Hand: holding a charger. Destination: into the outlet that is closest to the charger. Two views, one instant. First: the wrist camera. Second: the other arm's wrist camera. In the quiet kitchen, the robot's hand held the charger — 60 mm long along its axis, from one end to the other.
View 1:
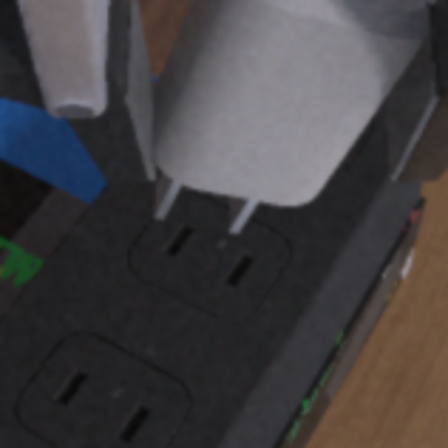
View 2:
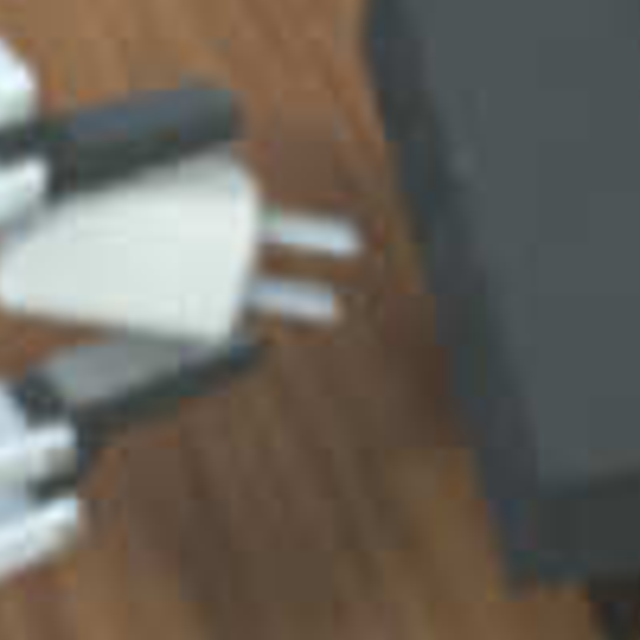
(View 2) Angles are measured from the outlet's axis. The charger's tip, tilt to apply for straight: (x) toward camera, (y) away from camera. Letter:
x

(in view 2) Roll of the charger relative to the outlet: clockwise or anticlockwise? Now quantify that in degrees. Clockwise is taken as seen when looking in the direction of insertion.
30.3 deg anticlockwise

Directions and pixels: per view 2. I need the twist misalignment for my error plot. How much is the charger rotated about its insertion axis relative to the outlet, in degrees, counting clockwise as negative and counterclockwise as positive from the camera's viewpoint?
30.3°

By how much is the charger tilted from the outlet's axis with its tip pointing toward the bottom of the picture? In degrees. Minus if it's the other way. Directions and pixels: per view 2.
16.2

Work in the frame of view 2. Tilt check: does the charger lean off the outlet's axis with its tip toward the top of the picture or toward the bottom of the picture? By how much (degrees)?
16.2 deg down

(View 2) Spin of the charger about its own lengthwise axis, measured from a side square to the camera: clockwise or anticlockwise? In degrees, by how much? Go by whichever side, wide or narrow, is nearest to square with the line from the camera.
Unclear from this view: somewhere between 40.0 deg clockwise and 5.0 deg clockwise. I'd look again from closer, or from another side.

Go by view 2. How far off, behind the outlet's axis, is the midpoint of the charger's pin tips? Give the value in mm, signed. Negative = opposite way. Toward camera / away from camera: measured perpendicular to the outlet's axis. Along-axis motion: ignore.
-1.8

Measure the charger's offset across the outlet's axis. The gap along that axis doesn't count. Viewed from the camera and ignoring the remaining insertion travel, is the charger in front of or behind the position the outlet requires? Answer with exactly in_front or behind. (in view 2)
in_front
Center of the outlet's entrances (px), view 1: (209, 253)
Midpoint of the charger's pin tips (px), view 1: (196, 210)
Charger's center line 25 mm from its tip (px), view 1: (247, 120)
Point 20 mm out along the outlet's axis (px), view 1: (205, 190)
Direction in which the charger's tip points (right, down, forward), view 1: [-0.33, 0.57, 0.76]
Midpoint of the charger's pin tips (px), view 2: (343, 272)
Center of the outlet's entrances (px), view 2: (443, 239)
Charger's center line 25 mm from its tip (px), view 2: (205, 248)
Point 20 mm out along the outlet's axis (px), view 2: (332, 255)
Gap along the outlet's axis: 18.7 mm
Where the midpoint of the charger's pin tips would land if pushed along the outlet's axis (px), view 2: (448, 257)
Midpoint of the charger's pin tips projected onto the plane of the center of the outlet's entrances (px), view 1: (200, 268)

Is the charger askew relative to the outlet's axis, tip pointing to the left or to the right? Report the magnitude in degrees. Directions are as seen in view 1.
19.2 deg left

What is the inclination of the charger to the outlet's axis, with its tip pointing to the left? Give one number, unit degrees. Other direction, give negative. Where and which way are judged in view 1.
19.2

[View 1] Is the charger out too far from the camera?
No
